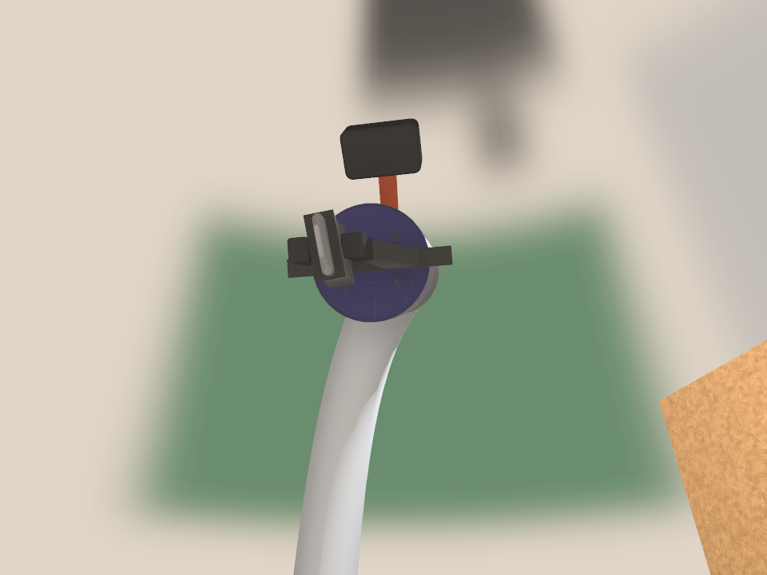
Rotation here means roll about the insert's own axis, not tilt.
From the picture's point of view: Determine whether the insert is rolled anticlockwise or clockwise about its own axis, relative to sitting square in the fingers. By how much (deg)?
Anticlockwise, 7°
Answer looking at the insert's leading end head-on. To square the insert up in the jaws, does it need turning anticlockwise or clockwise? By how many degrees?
Clockwise, 7°
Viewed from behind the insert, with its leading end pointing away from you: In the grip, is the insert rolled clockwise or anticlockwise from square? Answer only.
Clockwise
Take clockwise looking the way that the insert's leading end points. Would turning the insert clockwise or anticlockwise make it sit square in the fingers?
Anticlockwise
